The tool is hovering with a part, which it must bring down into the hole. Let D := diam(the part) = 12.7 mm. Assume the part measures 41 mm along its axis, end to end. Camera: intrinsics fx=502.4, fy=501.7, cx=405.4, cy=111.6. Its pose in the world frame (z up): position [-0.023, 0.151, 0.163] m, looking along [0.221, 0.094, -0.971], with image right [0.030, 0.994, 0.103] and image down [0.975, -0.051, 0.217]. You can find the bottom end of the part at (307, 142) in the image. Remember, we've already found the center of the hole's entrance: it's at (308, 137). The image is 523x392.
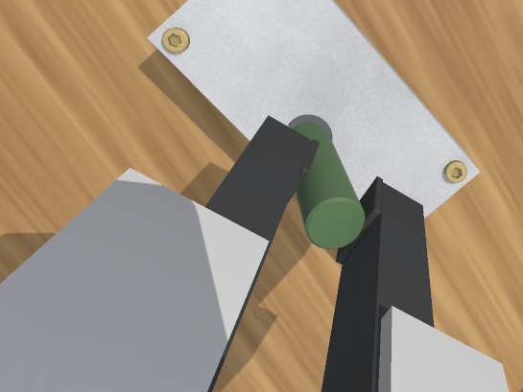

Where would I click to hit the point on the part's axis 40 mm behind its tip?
(335, 221)
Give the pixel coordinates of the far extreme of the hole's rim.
(301, 159)
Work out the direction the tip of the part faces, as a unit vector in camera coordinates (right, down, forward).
[-0.32, -0.37, 0.87]
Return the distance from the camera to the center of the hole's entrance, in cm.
14.8 cm
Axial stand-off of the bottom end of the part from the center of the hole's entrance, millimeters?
5 mm
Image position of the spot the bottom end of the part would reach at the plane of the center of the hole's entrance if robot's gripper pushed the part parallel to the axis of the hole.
(308, 137)
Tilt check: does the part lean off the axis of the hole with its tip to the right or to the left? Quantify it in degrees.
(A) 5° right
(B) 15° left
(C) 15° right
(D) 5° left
B
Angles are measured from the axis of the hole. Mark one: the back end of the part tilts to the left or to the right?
right
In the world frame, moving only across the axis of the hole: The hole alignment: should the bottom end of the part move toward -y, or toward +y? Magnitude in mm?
0 mm
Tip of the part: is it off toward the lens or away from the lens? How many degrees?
Toward the lens, 5°
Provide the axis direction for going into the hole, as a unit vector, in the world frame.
[0.00, 0.00, -1.00]
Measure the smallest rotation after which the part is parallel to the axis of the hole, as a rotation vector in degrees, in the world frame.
[12, -10, 0]
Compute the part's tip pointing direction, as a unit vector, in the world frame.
[-0.17, -0.22, -0.96]
